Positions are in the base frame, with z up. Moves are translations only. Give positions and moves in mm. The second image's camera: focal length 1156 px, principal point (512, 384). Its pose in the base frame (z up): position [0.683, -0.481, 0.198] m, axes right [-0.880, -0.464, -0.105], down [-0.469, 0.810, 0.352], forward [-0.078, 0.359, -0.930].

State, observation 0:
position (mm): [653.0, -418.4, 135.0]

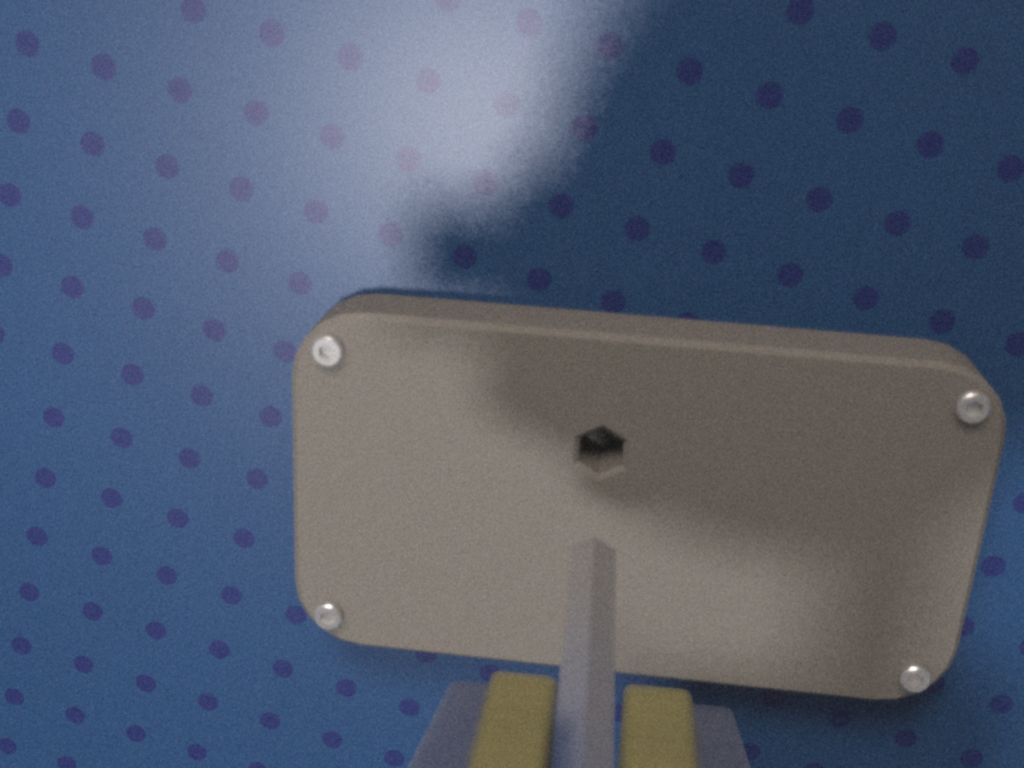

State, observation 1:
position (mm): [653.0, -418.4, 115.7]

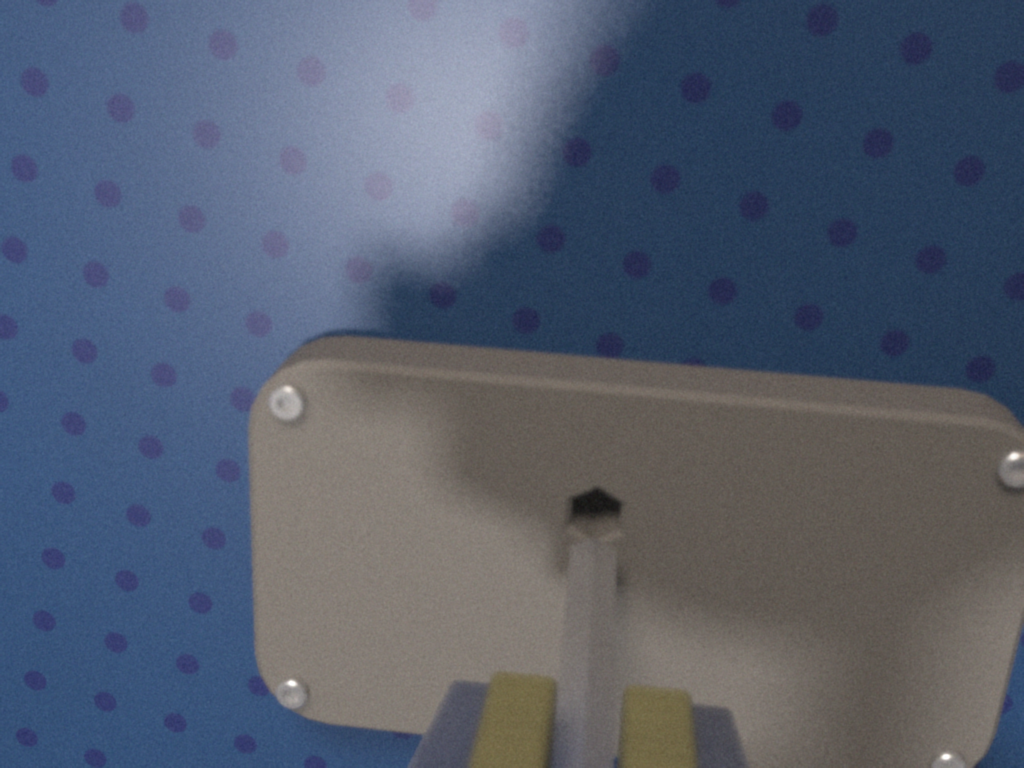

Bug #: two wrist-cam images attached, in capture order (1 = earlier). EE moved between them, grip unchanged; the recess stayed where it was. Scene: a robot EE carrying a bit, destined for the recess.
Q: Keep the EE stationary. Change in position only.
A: [0.0, 0.0, 0.0]
